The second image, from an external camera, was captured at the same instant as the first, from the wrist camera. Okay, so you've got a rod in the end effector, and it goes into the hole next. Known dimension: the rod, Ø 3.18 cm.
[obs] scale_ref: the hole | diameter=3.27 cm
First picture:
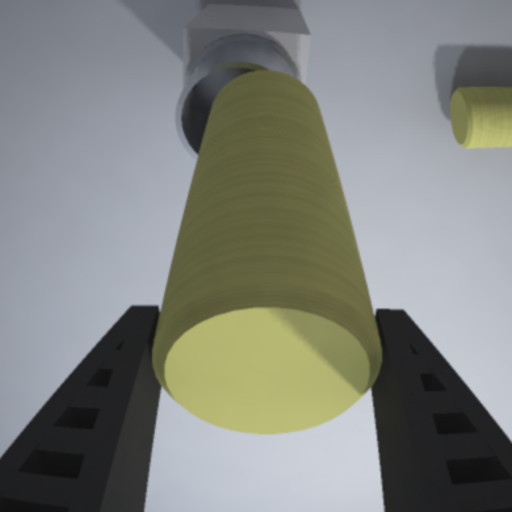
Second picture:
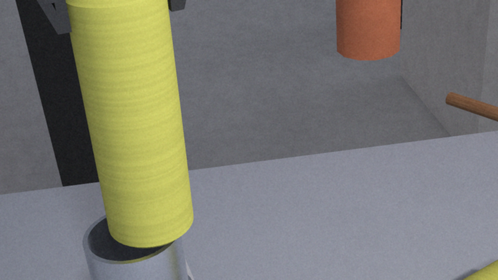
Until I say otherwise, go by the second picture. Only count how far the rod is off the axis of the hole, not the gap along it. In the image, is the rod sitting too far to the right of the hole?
Yes
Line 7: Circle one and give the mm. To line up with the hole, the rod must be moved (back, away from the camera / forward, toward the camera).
Forward, toward the camera, 2 mm
